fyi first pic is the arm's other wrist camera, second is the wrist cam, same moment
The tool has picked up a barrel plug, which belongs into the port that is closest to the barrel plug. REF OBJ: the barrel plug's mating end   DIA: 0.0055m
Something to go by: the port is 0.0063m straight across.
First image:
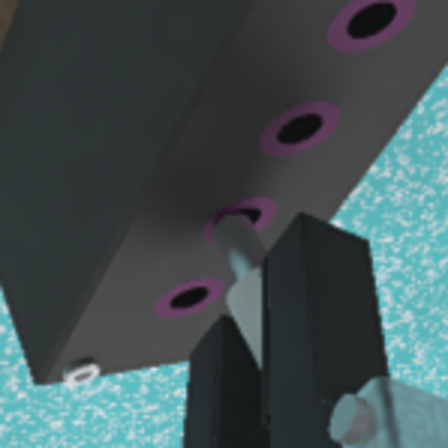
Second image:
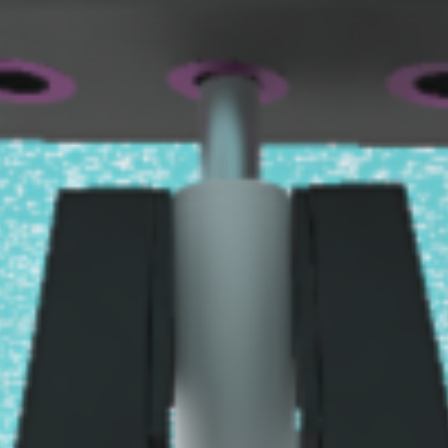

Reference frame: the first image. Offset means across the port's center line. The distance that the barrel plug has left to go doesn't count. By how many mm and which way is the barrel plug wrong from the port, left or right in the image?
1.6 mm left
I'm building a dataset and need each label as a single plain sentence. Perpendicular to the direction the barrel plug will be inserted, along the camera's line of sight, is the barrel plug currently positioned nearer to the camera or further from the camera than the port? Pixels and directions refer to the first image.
It is positioned nearer to the camera.
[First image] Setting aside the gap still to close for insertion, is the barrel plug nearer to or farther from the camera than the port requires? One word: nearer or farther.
nearer
